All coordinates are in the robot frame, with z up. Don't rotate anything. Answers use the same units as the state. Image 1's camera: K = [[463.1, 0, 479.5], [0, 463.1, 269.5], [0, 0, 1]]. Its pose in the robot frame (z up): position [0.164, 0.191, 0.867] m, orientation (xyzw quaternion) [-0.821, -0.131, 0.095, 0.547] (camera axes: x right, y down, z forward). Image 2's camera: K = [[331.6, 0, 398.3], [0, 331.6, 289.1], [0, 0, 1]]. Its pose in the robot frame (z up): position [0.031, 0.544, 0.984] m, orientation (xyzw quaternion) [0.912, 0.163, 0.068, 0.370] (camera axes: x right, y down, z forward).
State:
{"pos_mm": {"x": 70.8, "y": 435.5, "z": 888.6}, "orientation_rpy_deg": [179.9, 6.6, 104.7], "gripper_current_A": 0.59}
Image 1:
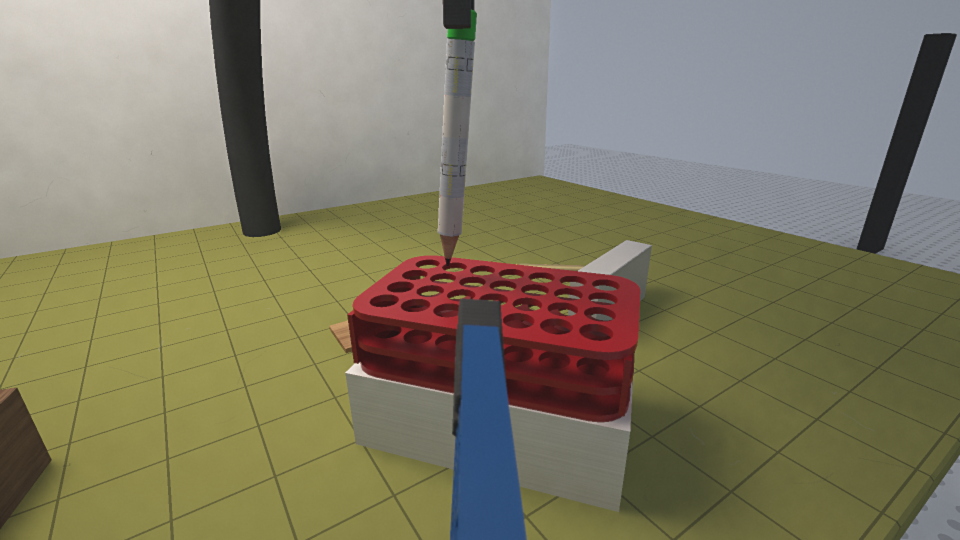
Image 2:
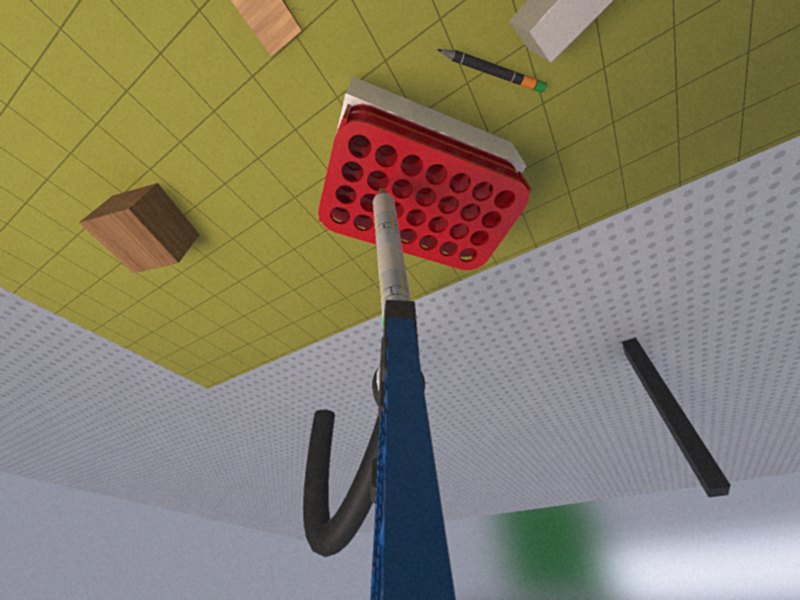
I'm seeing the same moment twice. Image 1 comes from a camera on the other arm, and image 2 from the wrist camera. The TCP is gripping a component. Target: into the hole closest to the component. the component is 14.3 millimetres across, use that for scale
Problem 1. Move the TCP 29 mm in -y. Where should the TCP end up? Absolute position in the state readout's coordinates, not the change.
{"x": 70.8, "y": 406.5, "z": 888.6}
